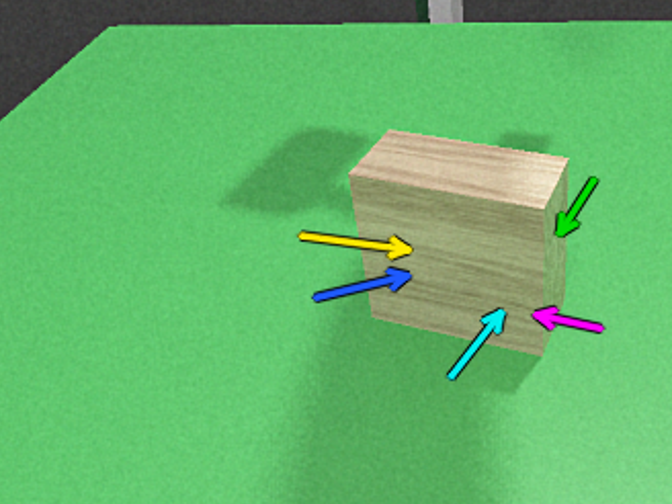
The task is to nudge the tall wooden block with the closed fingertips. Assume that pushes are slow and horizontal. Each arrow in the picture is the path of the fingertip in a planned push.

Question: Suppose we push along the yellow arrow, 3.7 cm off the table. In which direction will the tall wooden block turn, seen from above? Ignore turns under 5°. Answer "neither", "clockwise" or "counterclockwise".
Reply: counterclockwise
